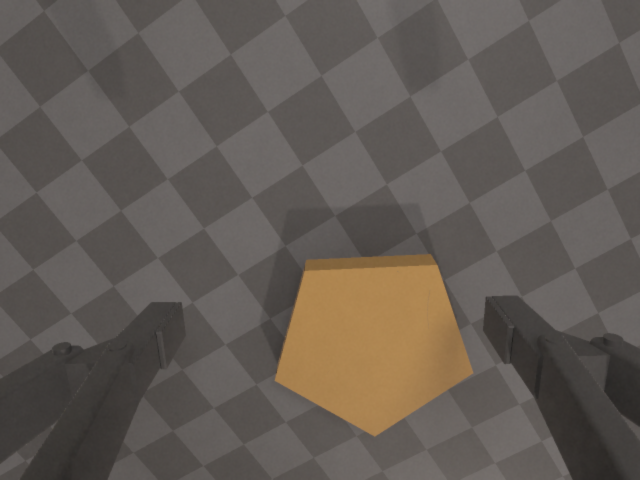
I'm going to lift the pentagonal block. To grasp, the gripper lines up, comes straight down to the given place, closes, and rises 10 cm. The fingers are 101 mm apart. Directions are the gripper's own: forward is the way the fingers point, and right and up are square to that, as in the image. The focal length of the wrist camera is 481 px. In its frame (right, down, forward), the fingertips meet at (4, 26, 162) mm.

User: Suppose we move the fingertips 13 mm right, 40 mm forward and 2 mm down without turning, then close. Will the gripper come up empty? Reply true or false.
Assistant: false

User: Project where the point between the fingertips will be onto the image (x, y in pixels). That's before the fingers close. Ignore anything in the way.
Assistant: (362, 276)

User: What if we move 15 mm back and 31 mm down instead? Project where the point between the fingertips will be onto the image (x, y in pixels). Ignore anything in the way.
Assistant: (335, 423)

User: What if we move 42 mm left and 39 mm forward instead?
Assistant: (231, 275)

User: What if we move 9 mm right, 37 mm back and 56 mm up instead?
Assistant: (369, 168)

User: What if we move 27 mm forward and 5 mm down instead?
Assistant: (332, 297)
